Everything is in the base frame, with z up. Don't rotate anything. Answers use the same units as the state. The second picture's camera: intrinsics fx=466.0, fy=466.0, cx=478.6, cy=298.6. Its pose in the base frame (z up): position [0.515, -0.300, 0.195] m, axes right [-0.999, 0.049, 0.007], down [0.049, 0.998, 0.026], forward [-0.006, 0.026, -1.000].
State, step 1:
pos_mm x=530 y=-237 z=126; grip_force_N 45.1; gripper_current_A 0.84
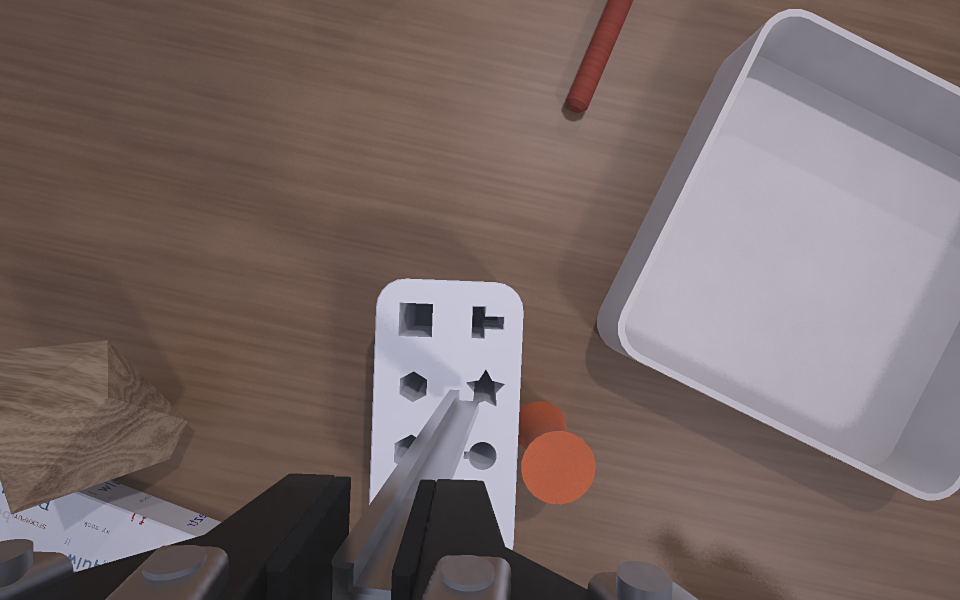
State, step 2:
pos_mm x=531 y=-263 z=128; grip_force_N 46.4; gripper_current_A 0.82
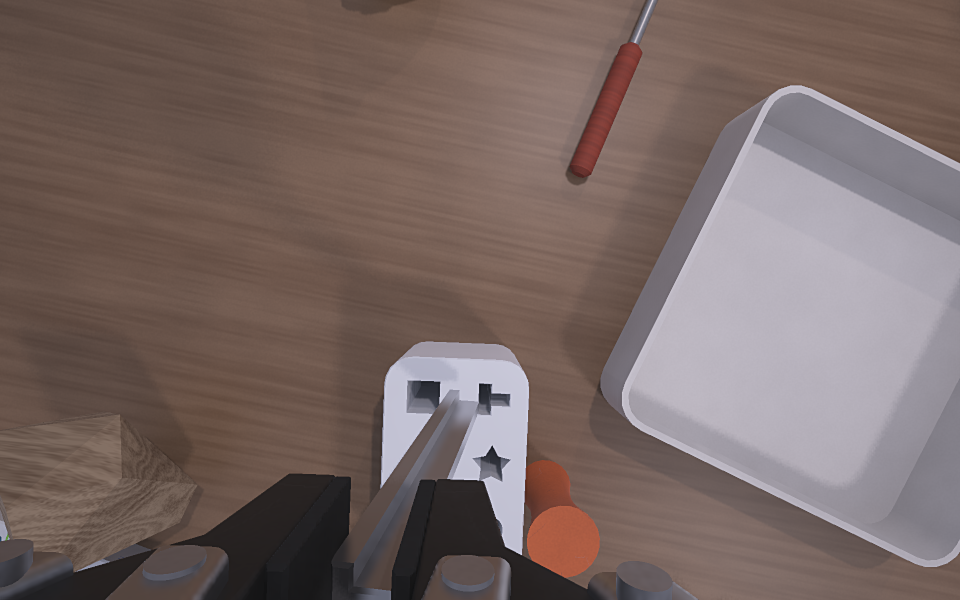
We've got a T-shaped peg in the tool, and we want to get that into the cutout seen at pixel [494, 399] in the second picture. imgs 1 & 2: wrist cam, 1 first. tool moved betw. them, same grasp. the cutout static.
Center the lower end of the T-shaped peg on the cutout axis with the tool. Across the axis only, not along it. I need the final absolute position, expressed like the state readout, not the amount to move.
x=521 y=-262 z=128
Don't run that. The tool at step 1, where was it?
x=530 y=-237 z=126
